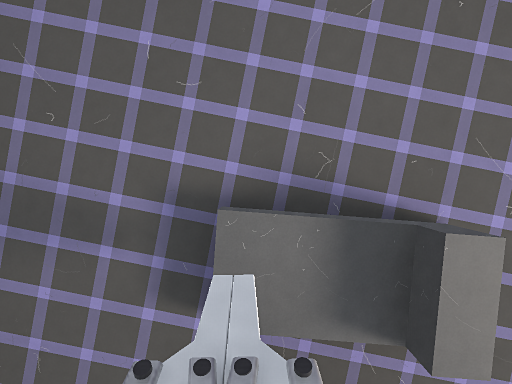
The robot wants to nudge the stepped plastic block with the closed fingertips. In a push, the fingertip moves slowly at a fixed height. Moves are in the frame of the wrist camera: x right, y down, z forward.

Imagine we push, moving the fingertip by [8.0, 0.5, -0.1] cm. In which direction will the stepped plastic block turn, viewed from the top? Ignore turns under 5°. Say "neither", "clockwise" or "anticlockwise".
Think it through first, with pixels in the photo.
The push goes from [234, 286] to [449, 300].
In the photo, it goes mostly right.
The center of mass is at [354, 278]. Projected to the push's height, it's at [369, 294].
The push's line passes through the center of mass.
Pushing right, through the center of mass, slides it with almost no turn.
Answer: neither
